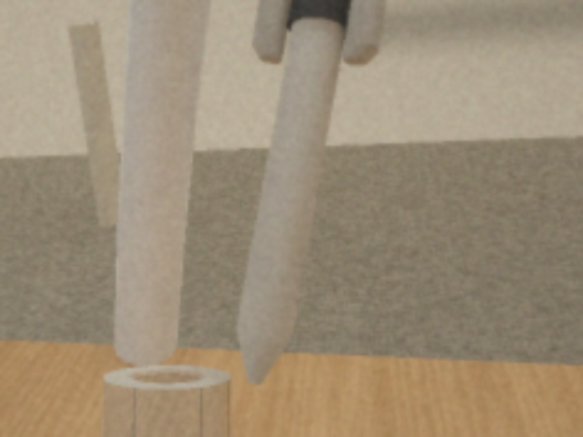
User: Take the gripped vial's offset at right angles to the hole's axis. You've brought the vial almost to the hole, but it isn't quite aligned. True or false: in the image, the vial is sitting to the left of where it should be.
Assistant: False
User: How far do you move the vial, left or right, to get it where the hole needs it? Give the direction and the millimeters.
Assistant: 14.5 mm left
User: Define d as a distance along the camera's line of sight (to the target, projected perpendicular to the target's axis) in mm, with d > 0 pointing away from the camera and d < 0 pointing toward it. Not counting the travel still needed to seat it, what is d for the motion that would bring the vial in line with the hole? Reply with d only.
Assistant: 7.4
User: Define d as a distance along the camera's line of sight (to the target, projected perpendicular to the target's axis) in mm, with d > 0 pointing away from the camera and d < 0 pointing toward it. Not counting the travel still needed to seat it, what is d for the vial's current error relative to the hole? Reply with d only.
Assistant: -7.4
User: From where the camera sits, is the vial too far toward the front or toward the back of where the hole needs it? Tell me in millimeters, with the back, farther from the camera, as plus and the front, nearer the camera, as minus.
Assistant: -7.4 mm
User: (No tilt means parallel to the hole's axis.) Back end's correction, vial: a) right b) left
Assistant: b
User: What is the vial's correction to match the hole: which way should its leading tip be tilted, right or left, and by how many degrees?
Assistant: Right, 11 degrees
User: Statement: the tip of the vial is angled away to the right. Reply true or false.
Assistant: false
